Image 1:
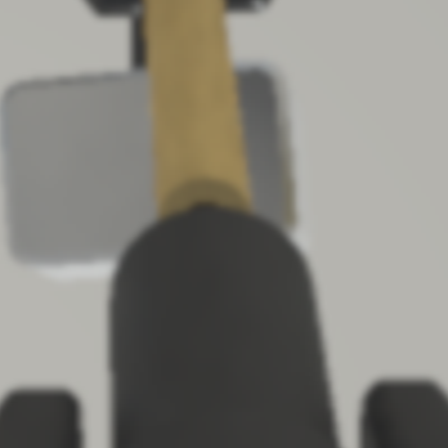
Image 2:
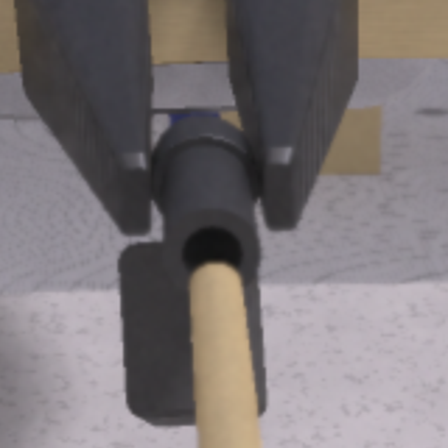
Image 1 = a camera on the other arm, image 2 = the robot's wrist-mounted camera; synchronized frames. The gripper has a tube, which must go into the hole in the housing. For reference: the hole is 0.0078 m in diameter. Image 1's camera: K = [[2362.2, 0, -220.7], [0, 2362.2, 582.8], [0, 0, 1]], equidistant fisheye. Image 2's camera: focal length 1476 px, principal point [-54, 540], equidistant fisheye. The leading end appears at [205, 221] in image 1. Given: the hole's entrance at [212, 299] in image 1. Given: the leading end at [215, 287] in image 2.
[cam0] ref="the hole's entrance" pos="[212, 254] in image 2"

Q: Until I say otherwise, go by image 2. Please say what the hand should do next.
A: It's lined up and straight, so push it straight in.
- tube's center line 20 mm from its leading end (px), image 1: [193, 100]
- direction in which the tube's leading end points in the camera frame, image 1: [-0.12, 0.57, -0.81]
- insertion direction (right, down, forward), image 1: [-0.12, 0.57, -0.81]
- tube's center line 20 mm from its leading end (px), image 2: [222, 359]
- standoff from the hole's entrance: 11 mm
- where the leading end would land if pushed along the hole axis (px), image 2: [212, 254]
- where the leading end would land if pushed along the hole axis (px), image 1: [212, 299]
